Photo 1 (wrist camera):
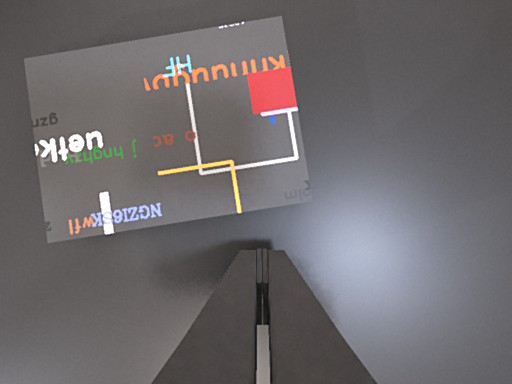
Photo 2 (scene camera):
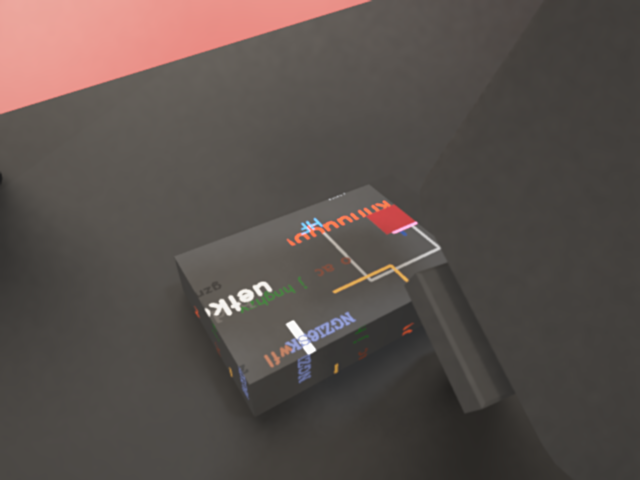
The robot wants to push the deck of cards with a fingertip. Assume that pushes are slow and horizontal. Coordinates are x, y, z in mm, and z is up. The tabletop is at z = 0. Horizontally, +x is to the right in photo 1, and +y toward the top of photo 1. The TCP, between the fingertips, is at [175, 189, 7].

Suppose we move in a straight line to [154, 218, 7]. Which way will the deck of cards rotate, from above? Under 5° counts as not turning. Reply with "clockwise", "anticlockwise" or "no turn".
no turn

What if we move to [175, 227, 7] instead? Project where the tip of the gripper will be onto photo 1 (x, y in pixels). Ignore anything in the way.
[262, 155]

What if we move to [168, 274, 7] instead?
[243, 22]
